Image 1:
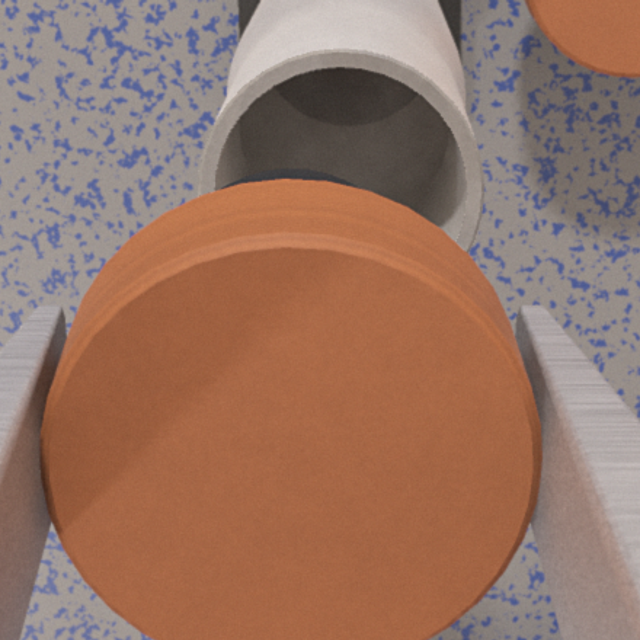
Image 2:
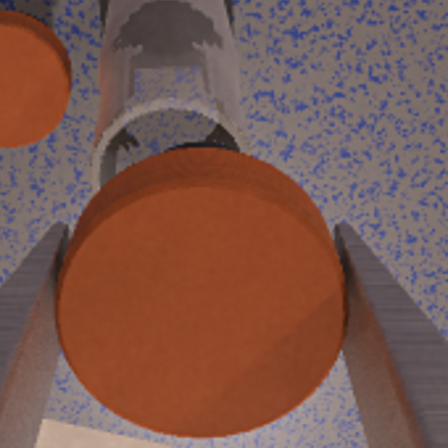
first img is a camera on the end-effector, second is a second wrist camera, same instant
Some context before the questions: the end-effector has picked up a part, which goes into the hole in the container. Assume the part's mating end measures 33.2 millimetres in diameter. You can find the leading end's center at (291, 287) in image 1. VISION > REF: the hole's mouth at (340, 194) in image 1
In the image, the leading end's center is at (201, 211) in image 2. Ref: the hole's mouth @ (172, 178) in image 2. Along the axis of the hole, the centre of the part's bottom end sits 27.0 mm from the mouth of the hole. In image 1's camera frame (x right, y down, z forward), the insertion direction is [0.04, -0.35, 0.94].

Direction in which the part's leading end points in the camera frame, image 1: [0.00, -0.43, 0.90]
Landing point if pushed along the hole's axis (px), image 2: (196, 157)
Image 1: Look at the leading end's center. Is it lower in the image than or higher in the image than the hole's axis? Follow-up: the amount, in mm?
Lower, 5.0 mm
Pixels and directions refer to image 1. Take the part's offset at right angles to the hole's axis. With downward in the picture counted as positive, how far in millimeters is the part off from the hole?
+5.0 mm
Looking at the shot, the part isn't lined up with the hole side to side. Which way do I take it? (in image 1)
Right
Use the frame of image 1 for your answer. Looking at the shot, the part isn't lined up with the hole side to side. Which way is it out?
Left
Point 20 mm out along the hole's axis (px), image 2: (174, 218)
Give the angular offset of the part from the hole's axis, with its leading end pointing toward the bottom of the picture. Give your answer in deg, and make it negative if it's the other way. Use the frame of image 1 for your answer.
-5
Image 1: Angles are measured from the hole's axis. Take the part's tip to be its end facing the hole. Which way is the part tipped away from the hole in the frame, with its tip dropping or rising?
rising
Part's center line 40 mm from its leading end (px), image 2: (201, 302)
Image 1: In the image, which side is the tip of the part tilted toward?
Left
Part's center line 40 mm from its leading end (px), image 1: (291, 443)
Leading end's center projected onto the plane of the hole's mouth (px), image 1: (299, 230)
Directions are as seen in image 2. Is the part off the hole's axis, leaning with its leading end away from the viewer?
Yes
